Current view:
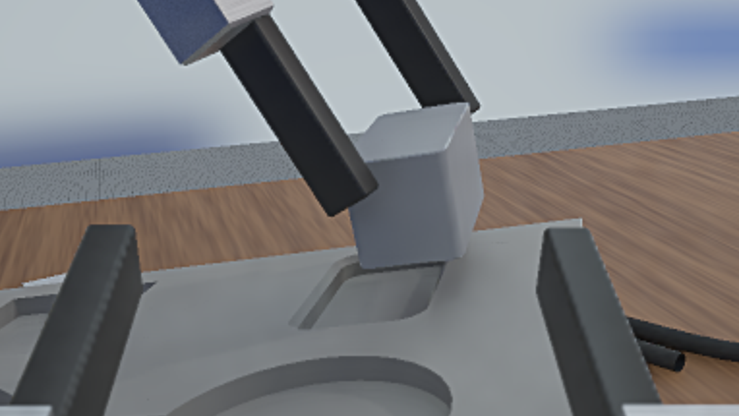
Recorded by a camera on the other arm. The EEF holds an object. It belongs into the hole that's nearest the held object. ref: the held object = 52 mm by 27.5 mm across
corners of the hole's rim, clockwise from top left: [343, 257], [449, 244], [417, 315], [290, 328]
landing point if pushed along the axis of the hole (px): [434, 269]
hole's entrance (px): [376, 283]
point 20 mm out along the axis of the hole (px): [362, 214]
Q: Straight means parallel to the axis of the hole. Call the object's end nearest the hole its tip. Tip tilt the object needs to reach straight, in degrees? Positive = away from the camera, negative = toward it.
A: -3.4°
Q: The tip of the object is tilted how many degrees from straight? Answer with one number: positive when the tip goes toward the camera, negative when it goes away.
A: -3.4°
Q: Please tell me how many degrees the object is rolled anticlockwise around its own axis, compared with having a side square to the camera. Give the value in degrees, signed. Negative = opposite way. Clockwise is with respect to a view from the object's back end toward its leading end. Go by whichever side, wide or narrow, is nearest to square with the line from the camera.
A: -12.9
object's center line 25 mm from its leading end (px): [410, 142]
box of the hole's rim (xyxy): [290, 244, 449, 328]
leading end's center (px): [426, 229]
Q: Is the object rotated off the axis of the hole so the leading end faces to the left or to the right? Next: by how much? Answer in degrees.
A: right, 0.7°
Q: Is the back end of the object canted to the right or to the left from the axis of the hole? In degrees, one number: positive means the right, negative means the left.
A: -0.7
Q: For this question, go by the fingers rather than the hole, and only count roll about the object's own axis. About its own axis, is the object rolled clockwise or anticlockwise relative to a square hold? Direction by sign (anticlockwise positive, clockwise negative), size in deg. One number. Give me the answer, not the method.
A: 16.9
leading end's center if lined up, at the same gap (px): [368, 242]
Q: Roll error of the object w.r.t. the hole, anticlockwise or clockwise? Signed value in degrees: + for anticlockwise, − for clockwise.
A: -0.7
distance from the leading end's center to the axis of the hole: 16.7 mm
